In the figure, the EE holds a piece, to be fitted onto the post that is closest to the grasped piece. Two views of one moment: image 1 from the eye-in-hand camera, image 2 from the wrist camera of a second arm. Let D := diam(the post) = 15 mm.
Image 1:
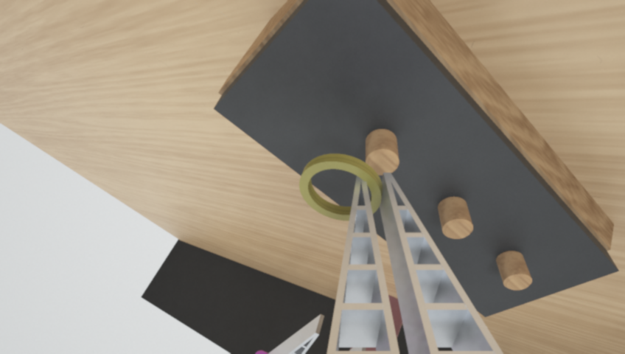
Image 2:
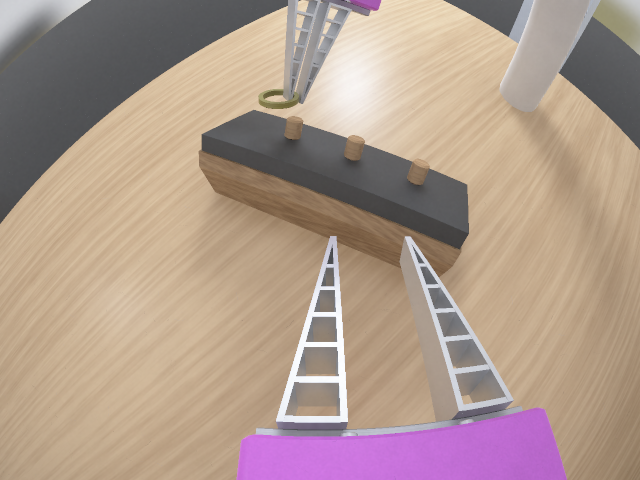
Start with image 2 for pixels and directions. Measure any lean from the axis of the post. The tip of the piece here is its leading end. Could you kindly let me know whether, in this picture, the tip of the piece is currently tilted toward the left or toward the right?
The tip is tilted toward the right.
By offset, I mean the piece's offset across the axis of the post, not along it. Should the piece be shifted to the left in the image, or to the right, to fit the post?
It should be shifted to the right.
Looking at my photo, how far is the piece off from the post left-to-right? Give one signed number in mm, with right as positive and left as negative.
-17 mm
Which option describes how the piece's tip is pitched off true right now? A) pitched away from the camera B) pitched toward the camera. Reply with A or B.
A
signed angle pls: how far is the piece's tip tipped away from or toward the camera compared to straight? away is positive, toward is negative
+7°
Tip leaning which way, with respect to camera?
Away from the camera.
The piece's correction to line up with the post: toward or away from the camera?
Away
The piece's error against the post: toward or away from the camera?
Toward
